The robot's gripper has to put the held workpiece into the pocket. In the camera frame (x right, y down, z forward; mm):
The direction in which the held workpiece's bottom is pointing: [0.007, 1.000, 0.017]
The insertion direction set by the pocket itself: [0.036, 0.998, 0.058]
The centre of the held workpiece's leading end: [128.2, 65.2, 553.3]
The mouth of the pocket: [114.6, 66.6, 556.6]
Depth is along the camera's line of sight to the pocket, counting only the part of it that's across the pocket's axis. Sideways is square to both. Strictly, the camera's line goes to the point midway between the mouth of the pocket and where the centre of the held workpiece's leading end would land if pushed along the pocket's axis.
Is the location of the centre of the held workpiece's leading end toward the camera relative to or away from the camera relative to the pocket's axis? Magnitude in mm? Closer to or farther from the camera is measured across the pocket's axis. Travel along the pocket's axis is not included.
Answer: 0 mm
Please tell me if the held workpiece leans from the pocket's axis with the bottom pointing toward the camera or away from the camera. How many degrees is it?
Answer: 3 deg toward
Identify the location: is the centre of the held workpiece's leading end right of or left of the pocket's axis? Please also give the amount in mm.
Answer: 14 mm right
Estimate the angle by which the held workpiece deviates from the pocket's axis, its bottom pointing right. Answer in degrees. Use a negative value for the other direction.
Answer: -1
